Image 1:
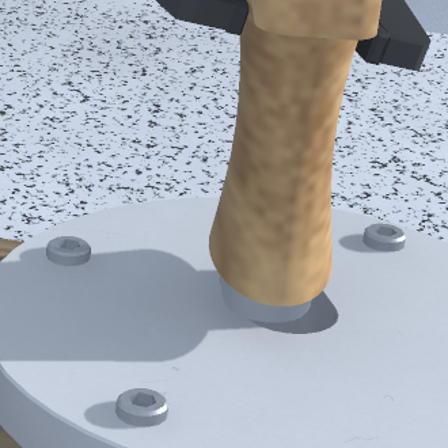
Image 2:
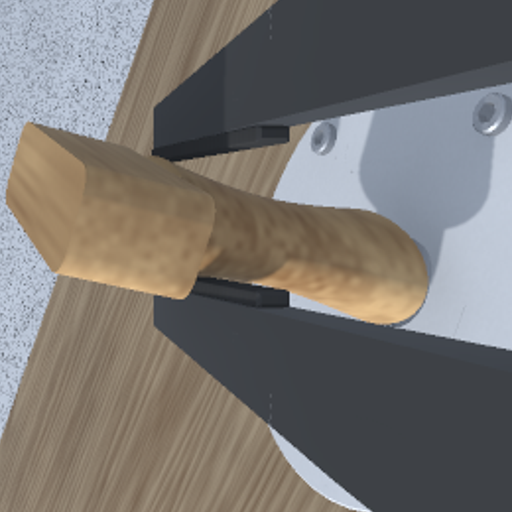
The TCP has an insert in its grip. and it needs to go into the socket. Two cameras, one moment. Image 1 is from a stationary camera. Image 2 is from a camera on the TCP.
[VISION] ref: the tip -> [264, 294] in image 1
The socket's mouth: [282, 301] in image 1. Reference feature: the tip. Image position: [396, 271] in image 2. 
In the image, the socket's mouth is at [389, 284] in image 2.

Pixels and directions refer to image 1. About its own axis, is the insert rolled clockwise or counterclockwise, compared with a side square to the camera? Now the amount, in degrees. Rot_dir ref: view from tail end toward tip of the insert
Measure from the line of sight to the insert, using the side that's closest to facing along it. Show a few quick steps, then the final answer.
Across its tip, its midline runs from [222, 291] to [306, 297]
Square to the camera, that would run from [222, 289] to [306, 299]
So it's rolled about 7° counterclockwise
Answer: 7° counterclockwise

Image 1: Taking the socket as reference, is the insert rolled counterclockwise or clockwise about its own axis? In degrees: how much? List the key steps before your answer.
Across its tip, its midline runs from [222, 291] to [306, 297]
Matched to the socket, that would run from [224, 296] to [304, 292]
So it's rolled about 14° clockwise
Answer: 14° clockwise

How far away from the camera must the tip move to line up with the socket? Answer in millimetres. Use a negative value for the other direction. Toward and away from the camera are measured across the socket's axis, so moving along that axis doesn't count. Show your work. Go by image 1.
Image 1: tip at [264, 294], socket at [282, 301]
Image 2: tip at [396, 271], socket at [389, 284]
Let g be the gap along the axis, d the offset away from image 1's camera, and s the offset to the right in image 1
s ≈ -2.6 mm
In image 1 it looks 0.6 mm out along the axis: 0.89 g + 0.45 d = 0.6
In image 2 it looks -0.6 mm out along the axis: 0.79 g - 0.58 d + 0.18 s = -0.6
Solving: g = 0.3 mm, d = 0.7 mm
Answer: -0.7

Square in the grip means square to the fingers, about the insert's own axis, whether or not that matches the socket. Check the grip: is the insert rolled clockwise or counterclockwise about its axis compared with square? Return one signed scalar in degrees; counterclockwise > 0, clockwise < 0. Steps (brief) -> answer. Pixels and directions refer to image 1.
Across its tip, its midline runs from [222, 291] to [306, 297]
Square in the fingers, that would run from [224, 296] to [304, 292]
So it's rolled about 15° clockwise
Answer: -15

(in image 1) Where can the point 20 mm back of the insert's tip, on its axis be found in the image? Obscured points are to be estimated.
[281, 158]

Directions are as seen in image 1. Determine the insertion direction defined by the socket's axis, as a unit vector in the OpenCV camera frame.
[-0.07, 0.88, 0.46]

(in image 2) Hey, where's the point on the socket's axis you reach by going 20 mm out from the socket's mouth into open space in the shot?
[281, 259]

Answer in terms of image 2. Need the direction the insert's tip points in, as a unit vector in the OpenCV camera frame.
[0.94, 0.22, 0.25]

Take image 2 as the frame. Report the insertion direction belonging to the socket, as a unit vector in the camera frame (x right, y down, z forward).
[0.94, 0.22, 0.25]

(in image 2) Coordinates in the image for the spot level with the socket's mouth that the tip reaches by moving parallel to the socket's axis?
[398, 272]

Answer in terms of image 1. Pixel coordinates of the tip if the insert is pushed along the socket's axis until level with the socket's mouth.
[264, 296]

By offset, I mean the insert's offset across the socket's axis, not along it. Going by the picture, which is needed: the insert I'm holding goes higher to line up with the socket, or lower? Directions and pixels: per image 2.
lower

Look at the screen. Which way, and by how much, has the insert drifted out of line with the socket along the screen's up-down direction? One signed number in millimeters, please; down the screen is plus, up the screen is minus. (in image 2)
-2.3 mm
